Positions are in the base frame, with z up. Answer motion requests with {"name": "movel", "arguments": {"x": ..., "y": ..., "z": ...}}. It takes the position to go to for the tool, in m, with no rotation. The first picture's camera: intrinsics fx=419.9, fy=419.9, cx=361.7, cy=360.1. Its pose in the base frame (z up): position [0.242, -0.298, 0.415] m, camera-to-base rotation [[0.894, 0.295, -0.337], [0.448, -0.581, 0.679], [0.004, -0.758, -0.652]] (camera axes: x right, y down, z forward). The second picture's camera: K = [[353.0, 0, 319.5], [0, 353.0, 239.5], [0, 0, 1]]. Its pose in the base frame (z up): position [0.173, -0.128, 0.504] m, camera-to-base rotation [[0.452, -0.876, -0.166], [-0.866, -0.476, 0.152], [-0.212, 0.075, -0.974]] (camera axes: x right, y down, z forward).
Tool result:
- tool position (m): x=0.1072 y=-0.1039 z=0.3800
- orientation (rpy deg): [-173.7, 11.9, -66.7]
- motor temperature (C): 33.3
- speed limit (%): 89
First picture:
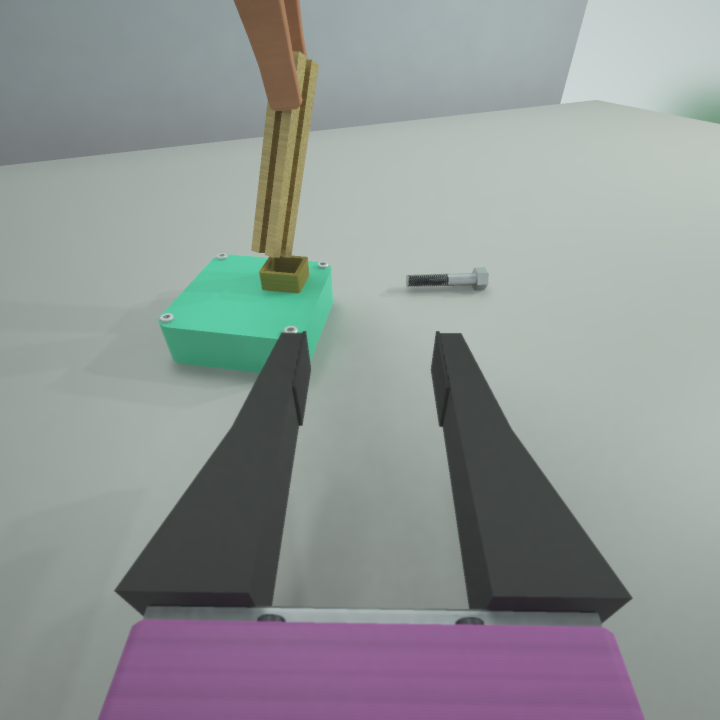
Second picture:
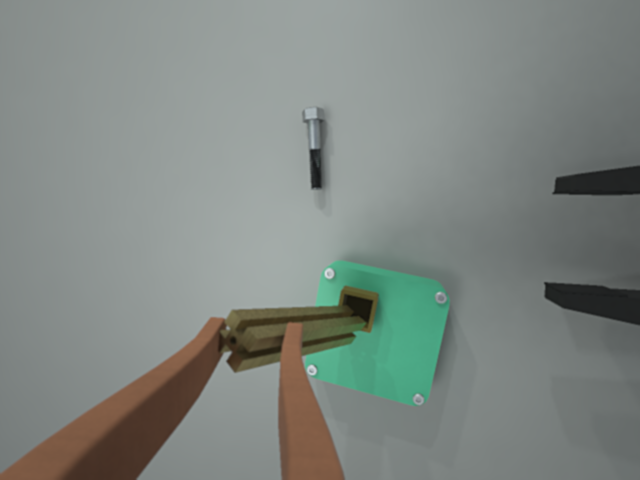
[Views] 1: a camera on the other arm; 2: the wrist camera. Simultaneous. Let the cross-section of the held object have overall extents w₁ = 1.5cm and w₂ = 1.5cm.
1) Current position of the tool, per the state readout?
x=0.1072 y=-0.1039 z=0.3800
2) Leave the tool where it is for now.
{"name": "movel", "arguments": {"x": 0.1072, "y": -0.1039, "z": 0.3800}}
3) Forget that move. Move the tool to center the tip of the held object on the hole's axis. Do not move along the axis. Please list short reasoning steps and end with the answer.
Now at x=0.1072 y=-0.1039 z=0.3800
Move by x=0.0074 y=0.0000 z=0.0000
x: 0.1072 + 0.0074 = 0.1146
y: -0.1039 + 0.0000 = -0.1039
z: 0.3800 + 0.0000 = 0.3800
=> {"name": "movel", "arguments": {"x": 0.1146, "y": -0.1039, "z": 0.3800}}
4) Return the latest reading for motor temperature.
33.3 C
